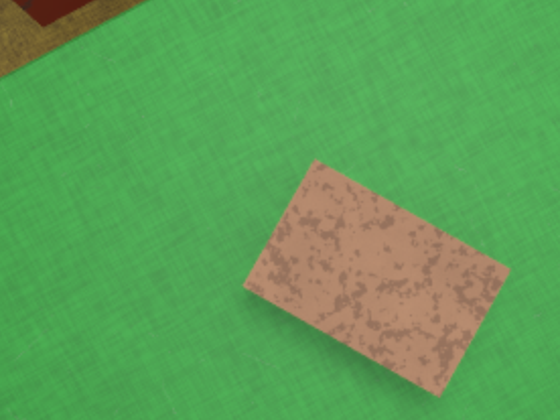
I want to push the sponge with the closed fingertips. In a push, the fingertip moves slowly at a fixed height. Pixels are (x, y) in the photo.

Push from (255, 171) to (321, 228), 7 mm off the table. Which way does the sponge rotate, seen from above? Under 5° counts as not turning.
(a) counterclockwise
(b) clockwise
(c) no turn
c
